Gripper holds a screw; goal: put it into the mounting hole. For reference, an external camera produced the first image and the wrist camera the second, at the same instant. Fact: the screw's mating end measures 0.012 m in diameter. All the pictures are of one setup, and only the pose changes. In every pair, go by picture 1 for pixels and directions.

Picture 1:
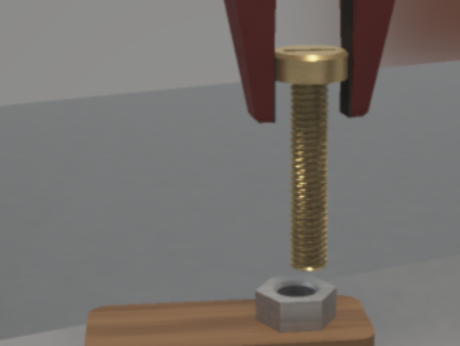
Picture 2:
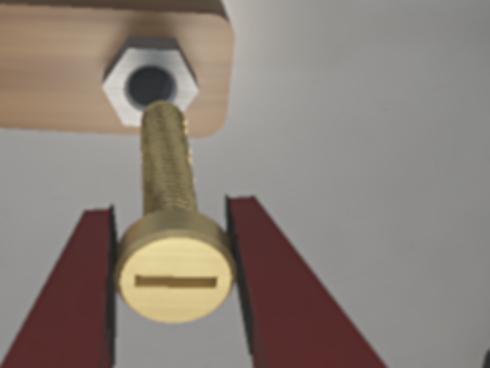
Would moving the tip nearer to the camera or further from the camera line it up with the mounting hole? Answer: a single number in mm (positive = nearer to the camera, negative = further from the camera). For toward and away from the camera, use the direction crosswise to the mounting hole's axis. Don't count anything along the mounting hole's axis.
-4.1
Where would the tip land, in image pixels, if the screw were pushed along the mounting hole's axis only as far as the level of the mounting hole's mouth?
[308, 293]

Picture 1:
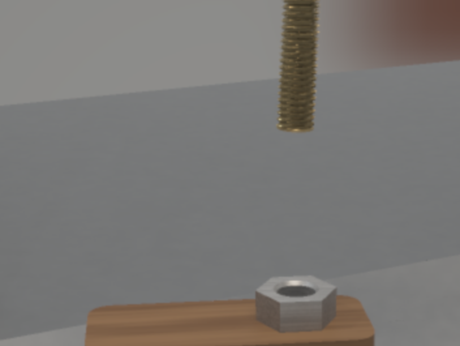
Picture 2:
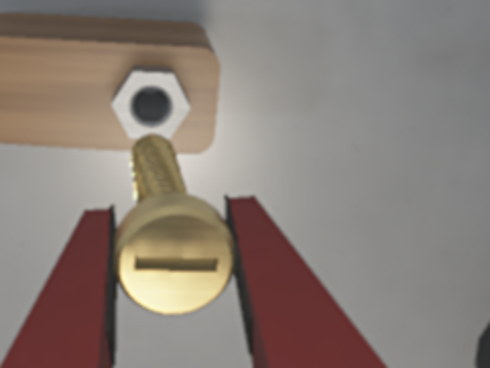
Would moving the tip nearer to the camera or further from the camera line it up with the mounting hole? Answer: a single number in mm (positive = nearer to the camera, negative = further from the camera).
1.5
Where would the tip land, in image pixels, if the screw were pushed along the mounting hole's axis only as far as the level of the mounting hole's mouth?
[294, 287]
